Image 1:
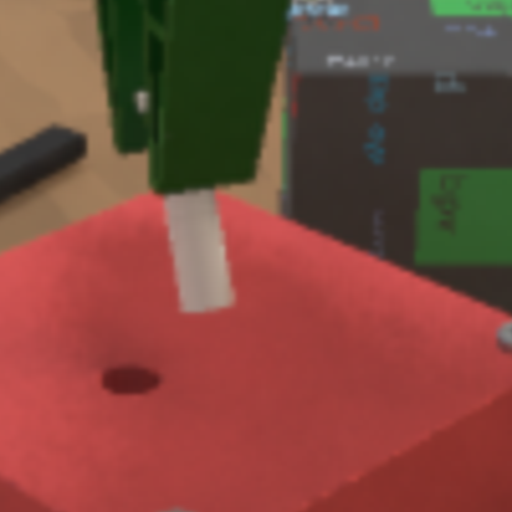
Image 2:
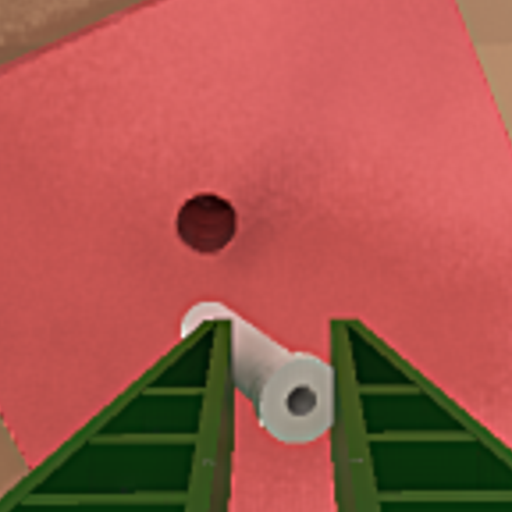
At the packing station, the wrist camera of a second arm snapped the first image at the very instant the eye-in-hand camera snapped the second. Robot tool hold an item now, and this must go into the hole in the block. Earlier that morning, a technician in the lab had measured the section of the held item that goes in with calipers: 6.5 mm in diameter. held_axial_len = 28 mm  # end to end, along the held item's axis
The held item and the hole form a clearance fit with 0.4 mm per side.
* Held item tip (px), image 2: (207, 328)
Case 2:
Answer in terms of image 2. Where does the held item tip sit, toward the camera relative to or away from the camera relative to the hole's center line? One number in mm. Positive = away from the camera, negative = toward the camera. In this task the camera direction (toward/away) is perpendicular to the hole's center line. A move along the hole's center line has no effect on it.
10.4
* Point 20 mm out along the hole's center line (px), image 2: (196, 269)
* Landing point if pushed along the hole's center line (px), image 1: (207, 362)
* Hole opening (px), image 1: (129, 378)
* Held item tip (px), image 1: (208, 306)
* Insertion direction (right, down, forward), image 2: [0.00, -0.29, 0.96]
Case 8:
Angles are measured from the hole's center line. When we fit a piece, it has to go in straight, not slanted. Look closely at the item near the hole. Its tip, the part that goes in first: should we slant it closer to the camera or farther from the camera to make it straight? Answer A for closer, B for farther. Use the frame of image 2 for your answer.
A
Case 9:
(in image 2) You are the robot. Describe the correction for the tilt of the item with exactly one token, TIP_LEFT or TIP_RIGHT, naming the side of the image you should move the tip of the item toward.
TIP_RIGHT
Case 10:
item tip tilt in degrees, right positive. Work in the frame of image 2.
-22
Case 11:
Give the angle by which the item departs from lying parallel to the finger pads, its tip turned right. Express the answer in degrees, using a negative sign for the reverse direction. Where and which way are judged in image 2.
-22
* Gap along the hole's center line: 8.1 mm
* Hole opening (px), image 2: (206, 224)
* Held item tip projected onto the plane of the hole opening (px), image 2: (211, 307)
